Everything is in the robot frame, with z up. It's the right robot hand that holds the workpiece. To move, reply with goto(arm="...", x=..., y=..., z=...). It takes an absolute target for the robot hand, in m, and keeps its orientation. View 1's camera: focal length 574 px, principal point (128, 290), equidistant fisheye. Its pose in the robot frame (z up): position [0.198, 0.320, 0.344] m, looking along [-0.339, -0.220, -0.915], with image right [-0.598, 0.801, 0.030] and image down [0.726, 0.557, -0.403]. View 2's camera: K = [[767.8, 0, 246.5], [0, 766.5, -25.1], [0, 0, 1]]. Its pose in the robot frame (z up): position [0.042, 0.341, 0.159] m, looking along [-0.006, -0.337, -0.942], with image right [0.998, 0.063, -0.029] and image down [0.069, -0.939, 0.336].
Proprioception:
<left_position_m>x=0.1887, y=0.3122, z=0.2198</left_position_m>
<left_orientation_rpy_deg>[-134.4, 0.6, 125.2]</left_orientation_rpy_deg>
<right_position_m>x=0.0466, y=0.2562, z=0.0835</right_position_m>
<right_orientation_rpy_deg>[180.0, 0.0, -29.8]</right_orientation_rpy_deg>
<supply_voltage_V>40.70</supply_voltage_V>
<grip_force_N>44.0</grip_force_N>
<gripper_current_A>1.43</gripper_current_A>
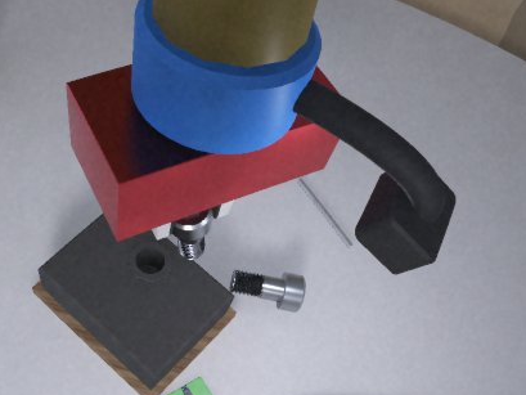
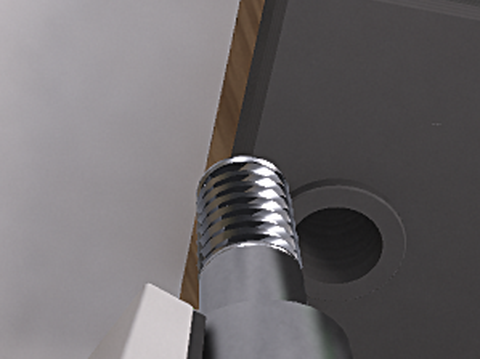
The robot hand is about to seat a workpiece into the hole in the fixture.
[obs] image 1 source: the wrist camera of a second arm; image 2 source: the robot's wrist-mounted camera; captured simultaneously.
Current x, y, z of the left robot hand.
x=0.1887, y=0.3122, z=0.2198
